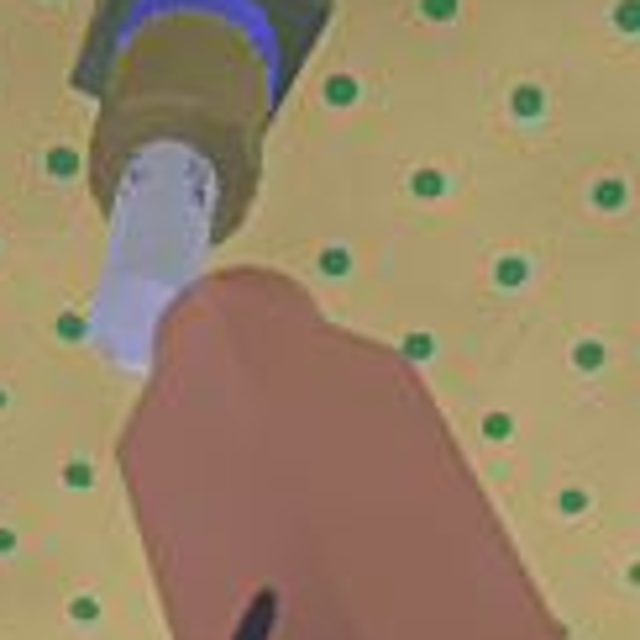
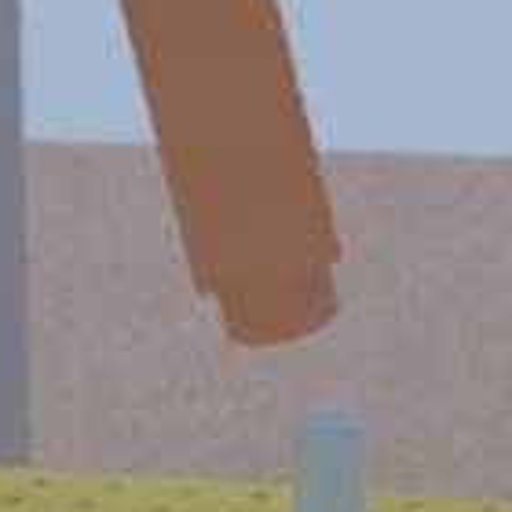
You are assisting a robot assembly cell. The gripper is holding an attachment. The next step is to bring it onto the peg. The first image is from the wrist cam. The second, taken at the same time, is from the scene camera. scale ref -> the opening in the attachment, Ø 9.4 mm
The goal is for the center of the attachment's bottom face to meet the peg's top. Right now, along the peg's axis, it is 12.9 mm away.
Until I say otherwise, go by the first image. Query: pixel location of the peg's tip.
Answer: (138, 333)

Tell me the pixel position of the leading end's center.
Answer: (239, 348)

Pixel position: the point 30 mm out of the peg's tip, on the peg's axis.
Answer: (95, 534)

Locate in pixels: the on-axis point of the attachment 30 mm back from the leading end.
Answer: (327, 555)

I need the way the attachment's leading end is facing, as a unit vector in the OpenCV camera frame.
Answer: [-0.27, -0.60, 0.75]

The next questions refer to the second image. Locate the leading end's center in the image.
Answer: (283, 321)

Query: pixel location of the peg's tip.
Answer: (328, 407)

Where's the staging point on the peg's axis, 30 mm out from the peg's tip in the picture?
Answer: (324, 166)

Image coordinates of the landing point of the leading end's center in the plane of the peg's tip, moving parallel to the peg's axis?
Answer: (285, 426)

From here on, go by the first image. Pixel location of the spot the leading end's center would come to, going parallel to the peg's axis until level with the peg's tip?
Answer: (249, 270)

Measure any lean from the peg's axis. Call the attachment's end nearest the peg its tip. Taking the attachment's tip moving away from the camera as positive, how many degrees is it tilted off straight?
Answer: 4°

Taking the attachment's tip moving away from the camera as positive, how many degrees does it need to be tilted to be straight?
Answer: -4°

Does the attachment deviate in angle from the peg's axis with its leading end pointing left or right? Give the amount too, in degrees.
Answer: Left, 15°

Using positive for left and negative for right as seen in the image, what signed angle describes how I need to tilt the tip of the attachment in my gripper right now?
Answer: -15°

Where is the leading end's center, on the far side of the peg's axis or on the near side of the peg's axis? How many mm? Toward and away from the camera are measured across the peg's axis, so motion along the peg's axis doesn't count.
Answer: Near side, 7.9 mm

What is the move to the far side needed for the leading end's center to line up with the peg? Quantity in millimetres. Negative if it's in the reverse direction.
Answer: +7.9

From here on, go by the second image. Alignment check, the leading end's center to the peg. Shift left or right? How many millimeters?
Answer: Right, 5.3 mm

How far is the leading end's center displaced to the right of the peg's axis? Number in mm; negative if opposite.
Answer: -5.3
